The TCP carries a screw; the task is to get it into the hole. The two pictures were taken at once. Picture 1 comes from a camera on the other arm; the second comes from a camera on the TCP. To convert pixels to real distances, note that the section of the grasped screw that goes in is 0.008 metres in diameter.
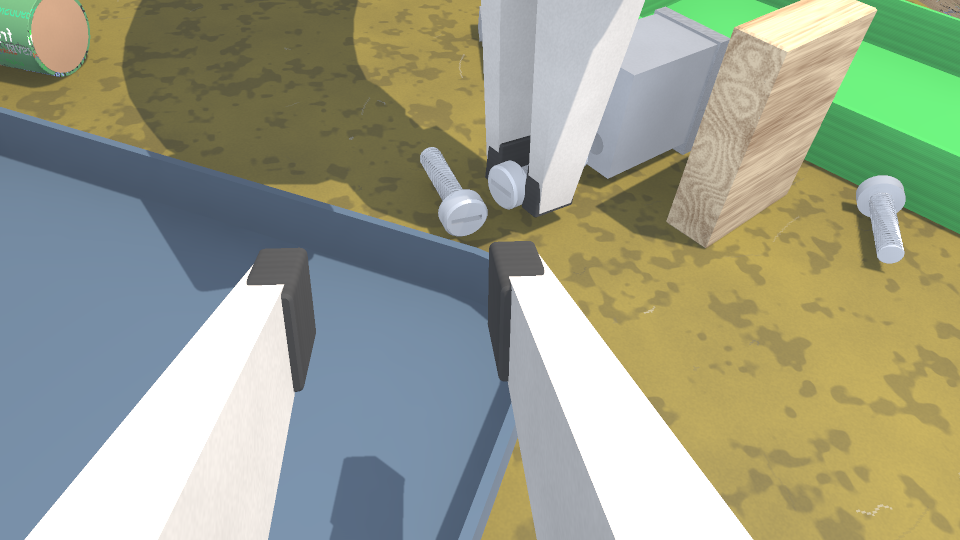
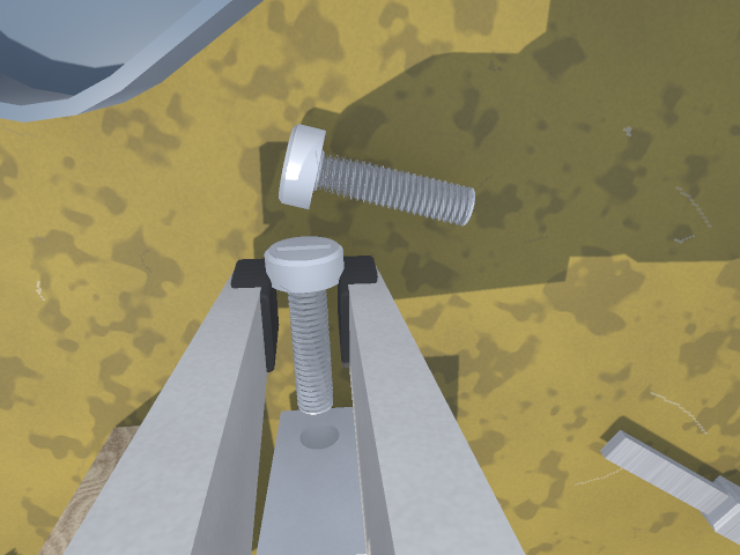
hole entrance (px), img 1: [594, 143]
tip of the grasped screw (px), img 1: [580, 155]
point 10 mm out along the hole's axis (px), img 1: [574, 151]
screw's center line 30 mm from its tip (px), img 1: [516, 182]
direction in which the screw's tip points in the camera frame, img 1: [0.79, -0.37, 0.49]
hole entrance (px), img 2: [319, 436]
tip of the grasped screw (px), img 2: [315, 404]
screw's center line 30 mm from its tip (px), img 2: [306, 279]
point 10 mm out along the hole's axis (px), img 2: [316, 398]
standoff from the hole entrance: 6.5 mm
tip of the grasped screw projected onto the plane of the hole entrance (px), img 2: [318, 428]
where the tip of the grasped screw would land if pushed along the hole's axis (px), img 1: [593, 150]
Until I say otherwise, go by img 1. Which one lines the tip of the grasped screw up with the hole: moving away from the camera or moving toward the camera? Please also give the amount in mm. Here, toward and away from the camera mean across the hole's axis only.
toward, 1.6 mm
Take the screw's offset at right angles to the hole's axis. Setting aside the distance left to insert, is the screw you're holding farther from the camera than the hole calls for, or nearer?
Farther
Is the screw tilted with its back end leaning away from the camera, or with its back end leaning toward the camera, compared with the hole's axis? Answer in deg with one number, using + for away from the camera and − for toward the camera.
0
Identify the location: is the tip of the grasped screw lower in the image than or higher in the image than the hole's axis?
lower
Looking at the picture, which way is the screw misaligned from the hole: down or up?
Down
